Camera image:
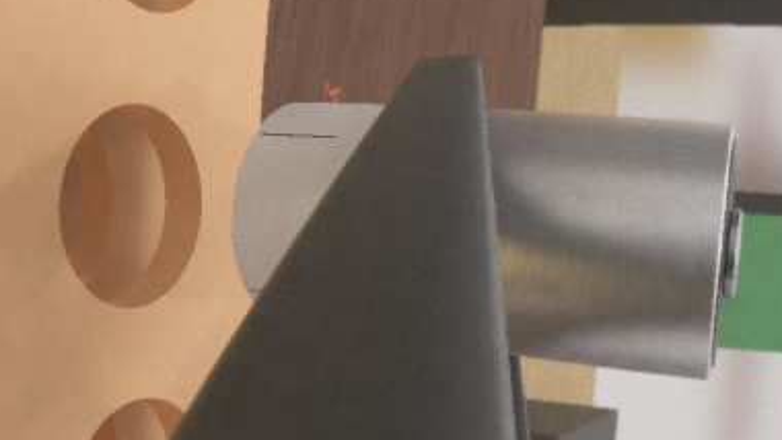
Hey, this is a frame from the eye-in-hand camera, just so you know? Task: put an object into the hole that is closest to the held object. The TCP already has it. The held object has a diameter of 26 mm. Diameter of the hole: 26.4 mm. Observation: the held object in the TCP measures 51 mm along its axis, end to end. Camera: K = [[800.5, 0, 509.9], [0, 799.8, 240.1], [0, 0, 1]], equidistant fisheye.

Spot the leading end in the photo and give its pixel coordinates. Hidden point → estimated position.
[294, 211]
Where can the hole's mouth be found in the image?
[136, 206]
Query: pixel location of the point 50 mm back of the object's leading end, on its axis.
[726, 252]
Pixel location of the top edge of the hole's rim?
[143, 104]
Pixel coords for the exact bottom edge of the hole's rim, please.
[133, 308]
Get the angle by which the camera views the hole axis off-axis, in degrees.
44.2°
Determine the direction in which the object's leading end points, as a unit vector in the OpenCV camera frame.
[-0.95, -0.10, 0.29]
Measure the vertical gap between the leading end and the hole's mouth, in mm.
21.5 mm
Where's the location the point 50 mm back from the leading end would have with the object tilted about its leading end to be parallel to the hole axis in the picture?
[727, 233]
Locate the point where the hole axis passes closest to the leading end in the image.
[266, 212]
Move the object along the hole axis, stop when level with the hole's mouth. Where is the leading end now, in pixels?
[165, 205]
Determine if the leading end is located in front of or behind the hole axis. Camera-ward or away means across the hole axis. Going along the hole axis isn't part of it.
behind
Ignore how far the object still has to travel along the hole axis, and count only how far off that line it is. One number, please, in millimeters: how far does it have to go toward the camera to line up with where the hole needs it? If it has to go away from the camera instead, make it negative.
+5.6 mm
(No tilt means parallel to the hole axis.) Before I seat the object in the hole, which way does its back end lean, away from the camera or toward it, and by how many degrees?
Away from the camera, by 2.1 degrees.
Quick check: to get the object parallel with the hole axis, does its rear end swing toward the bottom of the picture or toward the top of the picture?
up
